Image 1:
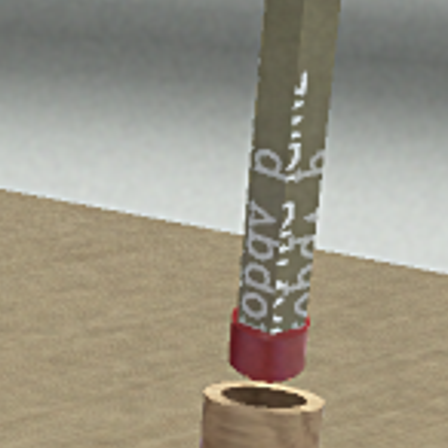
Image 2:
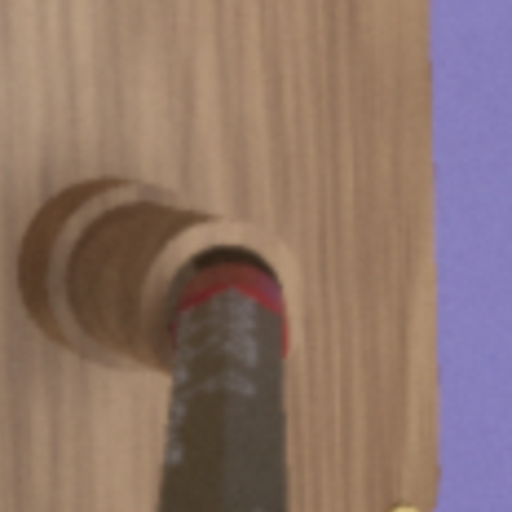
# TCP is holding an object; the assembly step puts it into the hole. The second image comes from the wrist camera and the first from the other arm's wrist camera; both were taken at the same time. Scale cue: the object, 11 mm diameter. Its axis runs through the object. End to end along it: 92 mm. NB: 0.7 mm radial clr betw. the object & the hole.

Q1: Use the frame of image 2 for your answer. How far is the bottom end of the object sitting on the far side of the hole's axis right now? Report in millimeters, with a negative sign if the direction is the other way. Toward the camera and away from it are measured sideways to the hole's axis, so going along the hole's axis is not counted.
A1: -0.8

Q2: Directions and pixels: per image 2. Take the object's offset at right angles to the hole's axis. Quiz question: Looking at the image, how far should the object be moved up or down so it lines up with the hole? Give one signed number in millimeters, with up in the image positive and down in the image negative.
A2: +0.7 mm

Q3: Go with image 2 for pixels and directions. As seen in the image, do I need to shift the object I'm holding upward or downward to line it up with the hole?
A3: upward

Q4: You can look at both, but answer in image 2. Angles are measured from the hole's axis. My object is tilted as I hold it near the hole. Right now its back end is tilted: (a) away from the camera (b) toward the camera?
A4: b

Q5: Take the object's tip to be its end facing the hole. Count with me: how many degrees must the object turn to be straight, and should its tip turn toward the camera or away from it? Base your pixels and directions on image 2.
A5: 14.4 degrees, toward the camera.

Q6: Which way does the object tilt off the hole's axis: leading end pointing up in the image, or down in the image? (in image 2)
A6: Up
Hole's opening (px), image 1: (264,396)
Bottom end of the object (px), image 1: (265,365)
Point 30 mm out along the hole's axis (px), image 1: (283,195)
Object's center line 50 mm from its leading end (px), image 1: (296,58)
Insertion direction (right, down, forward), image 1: [-0.05, 0.98, 0.19]
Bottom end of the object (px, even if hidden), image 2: (231,315)
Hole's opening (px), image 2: (225,305)
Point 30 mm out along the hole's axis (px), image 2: (332,340)
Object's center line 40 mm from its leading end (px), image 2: (226,458)
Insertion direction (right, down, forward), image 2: [-0.34, -0.02, 0.94]
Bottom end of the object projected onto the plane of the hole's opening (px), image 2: (215,310)
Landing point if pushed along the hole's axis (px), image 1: (262,398)

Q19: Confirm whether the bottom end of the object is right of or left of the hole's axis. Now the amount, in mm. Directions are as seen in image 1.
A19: Left, 0.2 mm
